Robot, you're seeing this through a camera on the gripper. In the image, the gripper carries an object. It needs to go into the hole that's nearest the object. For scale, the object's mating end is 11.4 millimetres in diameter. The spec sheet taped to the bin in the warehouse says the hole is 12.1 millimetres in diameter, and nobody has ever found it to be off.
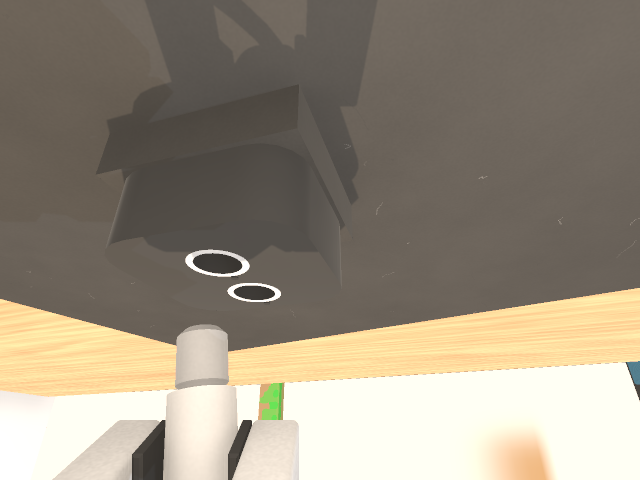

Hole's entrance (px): [217, 263]
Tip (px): [202, 330]
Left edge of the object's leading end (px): [184, 330]
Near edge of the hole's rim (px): [219, 253]
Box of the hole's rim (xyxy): [192, 253, 242, 273]
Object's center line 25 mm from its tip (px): [202, 448]
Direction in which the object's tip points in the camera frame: [-0.14, -0.86, 0.49]
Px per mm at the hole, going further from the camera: 1.7
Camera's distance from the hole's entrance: 10.1 cm
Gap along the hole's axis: 1.6 cm
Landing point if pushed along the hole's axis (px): [211, 268]
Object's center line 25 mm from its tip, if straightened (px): [185, 450]
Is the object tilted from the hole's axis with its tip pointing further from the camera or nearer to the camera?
Further
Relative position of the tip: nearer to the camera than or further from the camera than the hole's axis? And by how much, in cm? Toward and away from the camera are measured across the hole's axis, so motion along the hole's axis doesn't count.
Further, 0.3 cm
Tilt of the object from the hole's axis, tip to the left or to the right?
Left
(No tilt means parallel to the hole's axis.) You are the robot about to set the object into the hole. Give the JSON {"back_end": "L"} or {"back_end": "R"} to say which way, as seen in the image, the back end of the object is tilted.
{"back_end": "R"}
